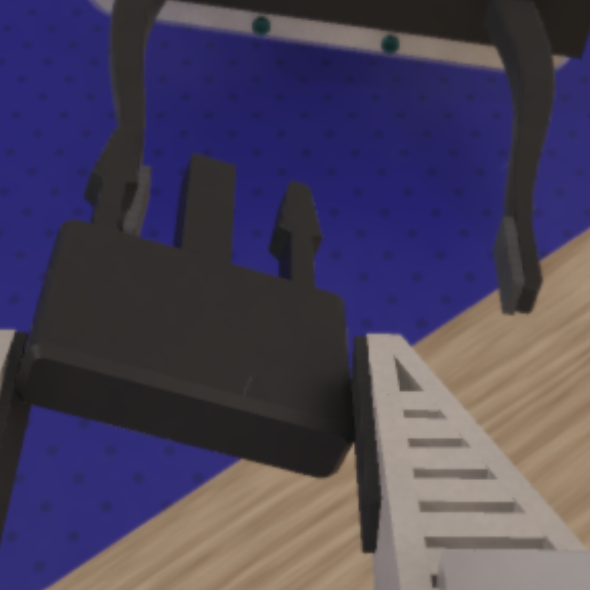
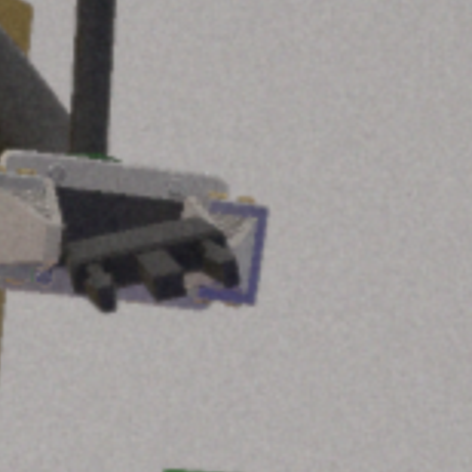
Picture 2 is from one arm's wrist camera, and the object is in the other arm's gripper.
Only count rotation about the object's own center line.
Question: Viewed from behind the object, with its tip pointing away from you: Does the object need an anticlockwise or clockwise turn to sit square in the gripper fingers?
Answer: anticlockwise
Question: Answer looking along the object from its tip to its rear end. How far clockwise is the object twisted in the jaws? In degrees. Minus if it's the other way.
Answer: -19
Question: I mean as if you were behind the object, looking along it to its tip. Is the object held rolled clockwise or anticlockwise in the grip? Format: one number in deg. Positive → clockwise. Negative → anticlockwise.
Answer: 19
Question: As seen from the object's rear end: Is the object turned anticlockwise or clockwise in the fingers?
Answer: clockwise
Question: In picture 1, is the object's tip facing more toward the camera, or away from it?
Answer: away
